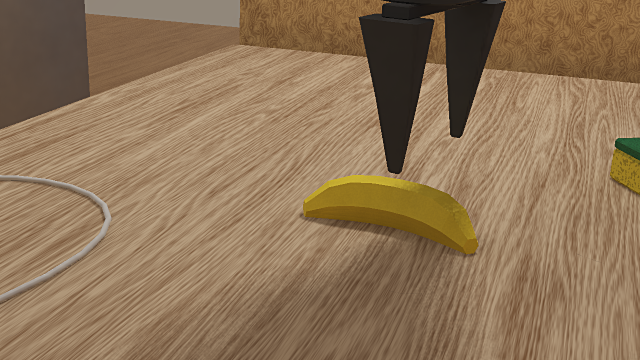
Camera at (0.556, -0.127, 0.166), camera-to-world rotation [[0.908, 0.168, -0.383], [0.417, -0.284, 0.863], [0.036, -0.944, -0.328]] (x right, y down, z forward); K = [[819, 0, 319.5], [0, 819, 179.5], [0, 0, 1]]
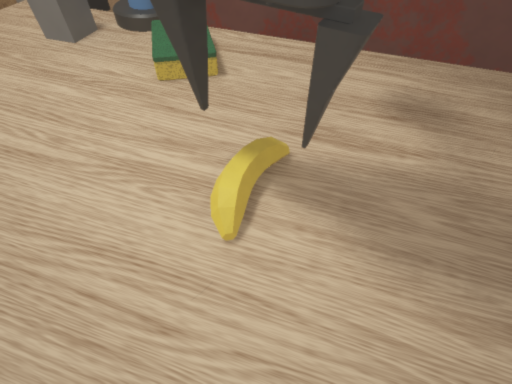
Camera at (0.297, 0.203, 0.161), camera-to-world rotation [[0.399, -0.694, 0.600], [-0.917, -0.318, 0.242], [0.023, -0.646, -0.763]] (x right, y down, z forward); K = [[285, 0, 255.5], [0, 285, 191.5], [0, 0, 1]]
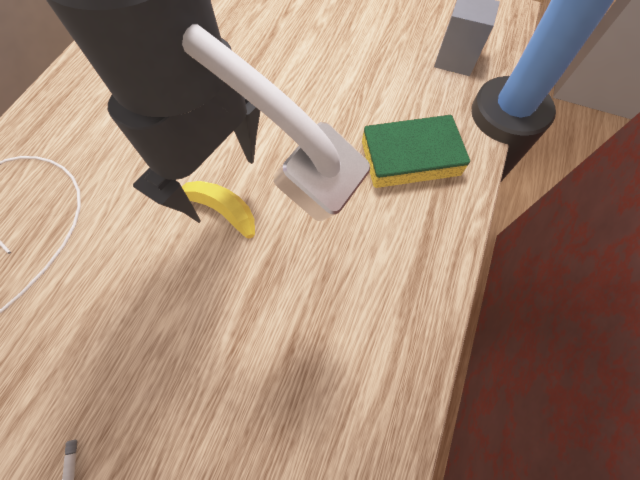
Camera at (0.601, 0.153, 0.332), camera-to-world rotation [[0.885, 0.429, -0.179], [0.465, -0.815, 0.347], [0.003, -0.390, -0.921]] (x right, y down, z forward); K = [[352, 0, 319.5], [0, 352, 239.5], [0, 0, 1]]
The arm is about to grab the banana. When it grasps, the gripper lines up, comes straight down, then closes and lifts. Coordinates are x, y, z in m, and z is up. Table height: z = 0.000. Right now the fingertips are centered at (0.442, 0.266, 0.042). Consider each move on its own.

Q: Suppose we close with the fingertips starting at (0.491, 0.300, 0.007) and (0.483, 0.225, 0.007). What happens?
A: The fingers miss it, and close on air.

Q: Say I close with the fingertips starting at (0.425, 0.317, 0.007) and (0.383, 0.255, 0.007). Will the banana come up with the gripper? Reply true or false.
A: false

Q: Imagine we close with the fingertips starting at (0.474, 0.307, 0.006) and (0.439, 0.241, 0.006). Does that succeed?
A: Yes

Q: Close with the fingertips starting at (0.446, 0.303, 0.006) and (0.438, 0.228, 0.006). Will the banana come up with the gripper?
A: Yes

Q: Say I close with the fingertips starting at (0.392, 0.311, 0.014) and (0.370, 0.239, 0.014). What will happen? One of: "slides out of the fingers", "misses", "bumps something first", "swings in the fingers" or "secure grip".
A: misses
